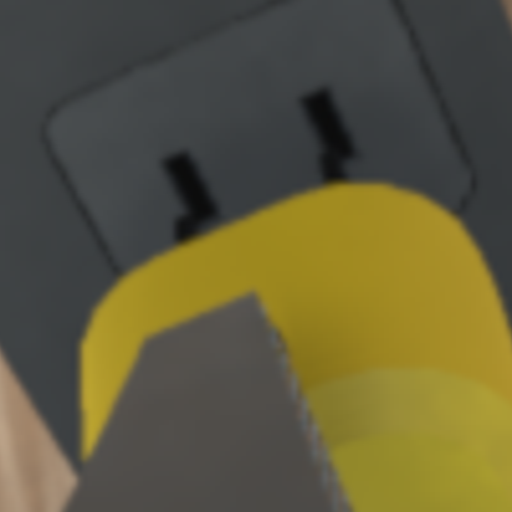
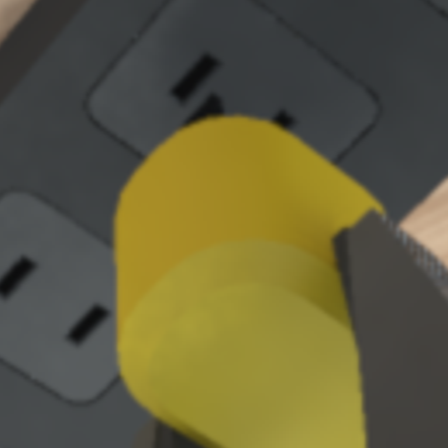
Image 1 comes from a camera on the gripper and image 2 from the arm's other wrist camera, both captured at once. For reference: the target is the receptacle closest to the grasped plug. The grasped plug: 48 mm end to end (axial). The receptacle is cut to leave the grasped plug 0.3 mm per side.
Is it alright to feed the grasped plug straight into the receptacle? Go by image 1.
Yes. It's lined up and straight, so guide it straight in.
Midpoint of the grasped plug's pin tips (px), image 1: (268, 212)
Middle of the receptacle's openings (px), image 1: (260, 160)
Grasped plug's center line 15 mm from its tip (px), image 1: (284, 307)
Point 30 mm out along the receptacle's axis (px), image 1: (292, 348)
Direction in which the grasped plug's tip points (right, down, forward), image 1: [0.00, -0.59, 0.81]
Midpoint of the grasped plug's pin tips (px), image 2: (239, 142)
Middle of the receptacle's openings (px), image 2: (232, 108)
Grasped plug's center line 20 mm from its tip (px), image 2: (253, 229)
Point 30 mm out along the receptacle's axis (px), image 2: (252, 234)
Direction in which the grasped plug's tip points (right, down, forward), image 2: [0.00, -0.59, 0.81]
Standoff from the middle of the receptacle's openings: 8.9 mm
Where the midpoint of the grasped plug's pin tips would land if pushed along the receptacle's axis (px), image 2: (234, 108)
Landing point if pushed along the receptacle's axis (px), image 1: (260, 162)
